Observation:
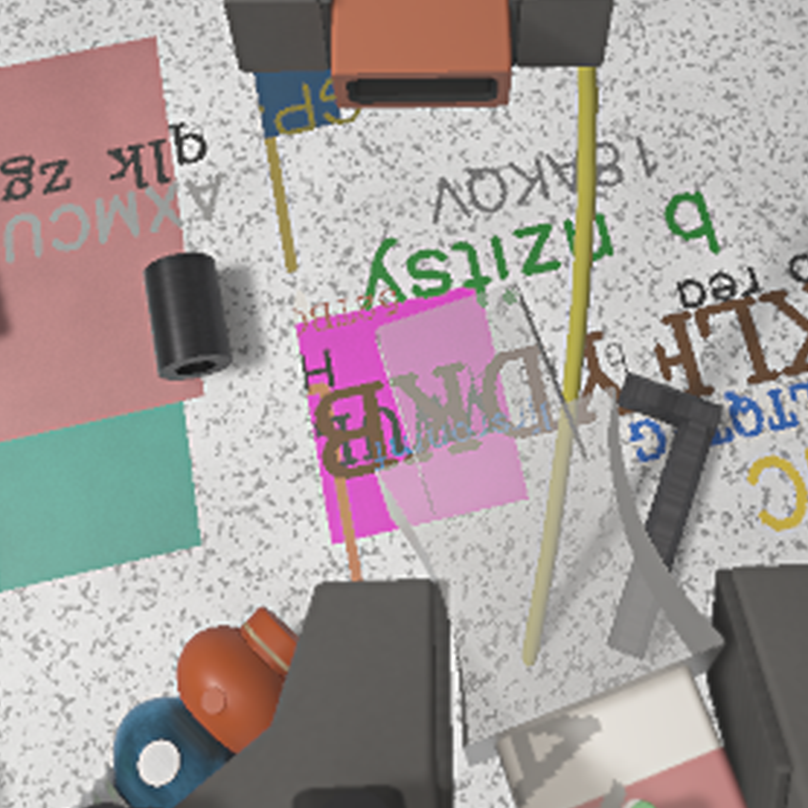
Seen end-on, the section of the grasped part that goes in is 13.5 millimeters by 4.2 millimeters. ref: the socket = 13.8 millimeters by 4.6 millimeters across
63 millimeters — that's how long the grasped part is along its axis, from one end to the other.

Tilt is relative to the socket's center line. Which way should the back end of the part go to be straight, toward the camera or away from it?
Away from the camera, by 10°.
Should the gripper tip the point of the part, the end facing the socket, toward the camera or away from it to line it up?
Toward the camera
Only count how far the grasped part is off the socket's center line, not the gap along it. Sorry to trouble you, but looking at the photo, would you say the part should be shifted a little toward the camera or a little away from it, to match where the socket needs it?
away
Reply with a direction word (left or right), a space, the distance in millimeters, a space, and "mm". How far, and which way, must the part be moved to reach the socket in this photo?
left 1.9 mm
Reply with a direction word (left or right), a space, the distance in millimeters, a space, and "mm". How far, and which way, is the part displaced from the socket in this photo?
right 1.9 mm
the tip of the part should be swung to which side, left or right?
right
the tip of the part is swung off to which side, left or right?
left
